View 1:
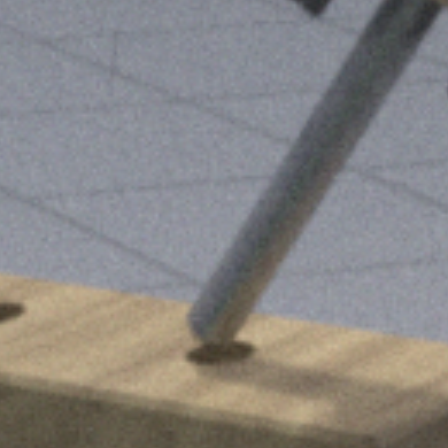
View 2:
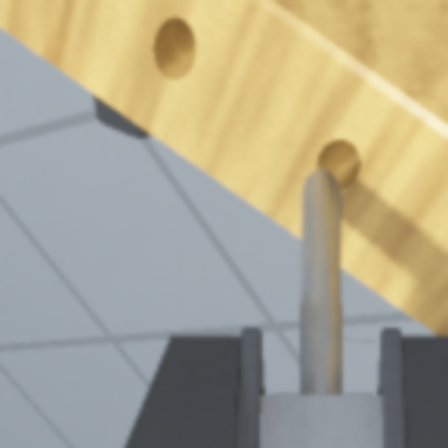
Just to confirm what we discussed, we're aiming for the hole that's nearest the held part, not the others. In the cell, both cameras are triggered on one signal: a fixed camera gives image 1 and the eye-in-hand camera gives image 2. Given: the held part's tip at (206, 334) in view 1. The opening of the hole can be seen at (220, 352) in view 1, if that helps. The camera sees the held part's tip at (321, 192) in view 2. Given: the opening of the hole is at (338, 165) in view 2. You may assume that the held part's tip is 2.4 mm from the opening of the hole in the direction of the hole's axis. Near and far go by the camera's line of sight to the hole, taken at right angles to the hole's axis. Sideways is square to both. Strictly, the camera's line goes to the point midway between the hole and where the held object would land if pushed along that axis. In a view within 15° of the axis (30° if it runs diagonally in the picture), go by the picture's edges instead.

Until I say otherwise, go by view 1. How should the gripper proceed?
Swing the held part's rear end 28 degrees left, pivoting on its tip. Twist it 22 degrees clockwise, as seen from its rear end. Move the held part 1.4 mm right and 2.9 mm to the far side. Then slide it straight in.
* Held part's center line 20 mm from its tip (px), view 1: (325, 144)
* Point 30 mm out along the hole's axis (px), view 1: (238, 21)
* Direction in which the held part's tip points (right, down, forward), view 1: [-0.47, 0.78, 0.41]
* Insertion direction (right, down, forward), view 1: [0.00, 0.93, 0.38]
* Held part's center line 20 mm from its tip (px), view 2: (321, 312)
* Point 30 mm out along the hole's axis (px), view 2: (212, 331)
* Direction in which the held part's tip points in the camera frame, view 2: [0.00, -0.81, 0.59]
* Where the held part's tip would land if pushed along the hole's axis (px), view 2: (330, 180)
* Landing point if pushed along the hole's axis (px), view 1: (204, 360)
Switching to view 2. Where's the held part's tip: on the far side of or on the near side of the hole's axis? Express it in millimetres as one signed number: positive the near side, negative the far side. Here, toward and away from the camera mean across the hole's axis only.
-3.2
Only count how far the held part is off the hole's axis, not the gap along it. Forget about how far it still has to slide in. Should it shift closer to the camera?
Yes
